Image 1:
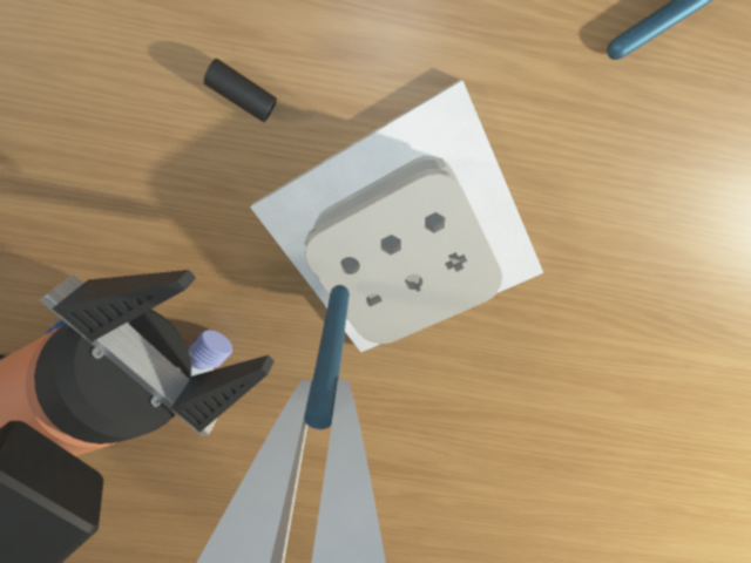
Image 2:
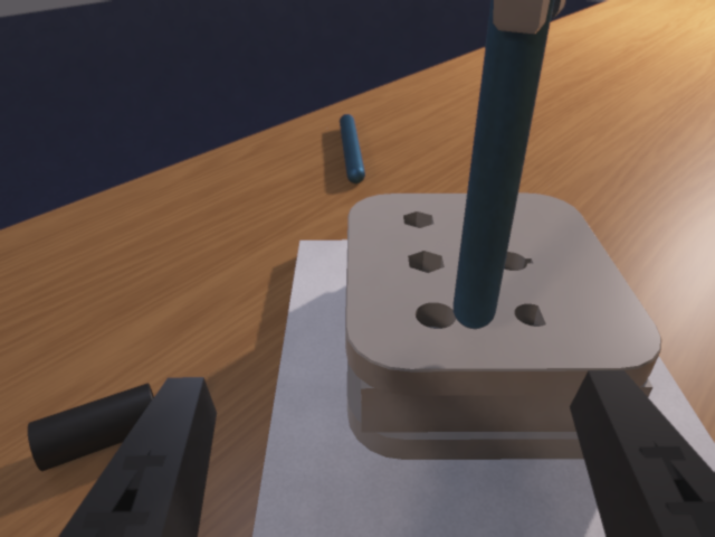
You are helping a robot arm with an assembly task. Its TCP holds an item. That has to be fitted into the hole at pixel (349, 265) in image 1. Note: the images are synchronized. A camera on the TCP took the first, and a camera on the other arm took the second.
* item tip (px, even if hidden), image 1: (340, 289)
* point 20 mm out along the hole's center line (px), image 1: (346, 289)
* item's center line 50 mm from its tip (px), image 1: (328, 365)
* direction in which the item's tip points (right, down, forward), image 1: [0.01, -0.51, 0.86]
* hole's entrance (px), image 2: (435, 315)
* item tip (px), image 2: (471, 323)
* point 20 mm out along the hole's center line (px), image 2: (443, 240)
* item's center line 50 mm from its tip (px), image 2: (510, 77)
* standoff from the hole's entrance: 4.9 mm
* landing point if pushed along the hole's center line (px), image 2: (469, 340)
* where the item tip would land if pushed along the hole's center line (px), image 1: (341, 283)
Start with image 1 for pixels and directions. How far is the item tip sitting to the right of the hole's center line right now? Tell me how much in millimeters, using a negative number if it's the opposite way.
-2.5
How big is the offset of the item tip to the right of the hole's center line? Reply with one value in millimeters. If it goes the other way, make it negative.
-2.5
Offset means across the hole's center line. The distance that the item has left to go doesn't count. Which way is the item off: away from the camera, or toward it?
away
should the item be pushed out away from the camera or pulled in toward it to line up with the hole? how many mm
pulled in toward the camera, 10.1 mm
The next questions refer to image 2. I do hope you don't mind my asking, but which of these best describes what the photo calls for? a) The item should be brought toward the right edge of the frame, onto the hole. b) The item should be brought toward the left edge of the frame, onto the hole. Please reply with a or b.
b
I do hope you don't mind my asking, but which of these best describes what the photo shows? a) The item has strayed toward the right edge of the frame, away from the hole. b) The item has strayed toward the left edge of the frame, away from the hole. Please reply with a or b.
a
